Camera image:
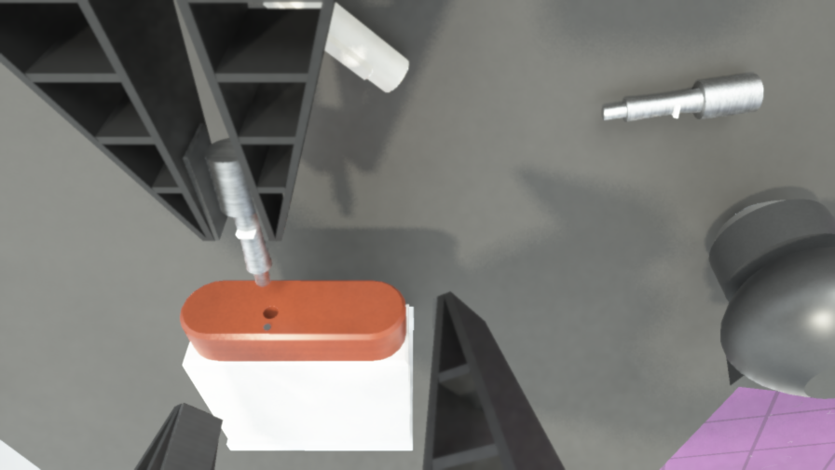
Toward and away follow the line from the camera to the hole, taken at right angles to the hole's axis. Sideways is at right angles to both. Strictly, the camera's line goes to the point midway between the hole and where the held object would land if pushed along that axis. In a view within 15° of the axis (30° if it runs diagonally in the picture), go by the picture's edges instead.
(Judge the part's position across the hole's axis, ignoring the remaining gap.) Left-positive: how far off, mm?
-0.8 mm

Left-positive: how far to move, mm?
0.8 mm

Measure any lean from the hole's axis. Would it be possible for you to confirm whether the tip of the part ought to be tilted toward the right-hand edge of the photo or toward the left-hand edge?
It ought to be tilted toward the right-hand edge.

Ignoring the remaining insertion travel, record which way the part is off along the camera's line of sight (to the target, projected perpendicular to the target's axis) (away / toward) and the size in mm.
Away, 3.0 mm

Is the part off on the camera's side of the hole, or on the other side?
the other side

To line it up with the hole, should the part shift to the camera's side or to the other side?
the camera's side

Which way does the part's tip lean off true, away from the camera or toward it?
Toward

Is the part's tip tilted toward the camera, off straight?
Yes.

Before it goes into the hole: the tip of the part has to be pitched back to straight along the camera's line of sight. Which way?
Away from the lens
